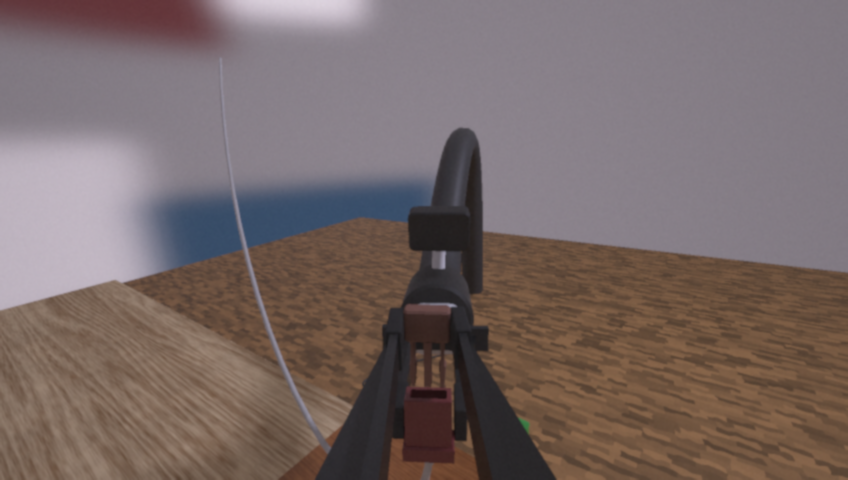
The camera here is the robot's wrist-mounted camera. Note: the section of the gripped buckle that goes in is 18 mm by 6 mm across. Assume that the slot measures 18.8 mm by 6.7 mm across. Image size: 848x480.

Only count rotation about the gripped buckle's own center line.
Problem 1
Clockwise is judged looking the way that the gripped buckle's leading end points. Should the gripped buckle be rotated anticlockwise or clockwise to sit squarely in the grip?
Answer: Anticlockwise
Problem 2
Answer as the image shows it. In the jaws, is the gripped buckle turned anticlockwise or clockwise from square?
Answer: Clockwise
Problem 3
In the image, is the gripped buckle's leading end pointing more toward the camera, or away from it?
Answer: Away
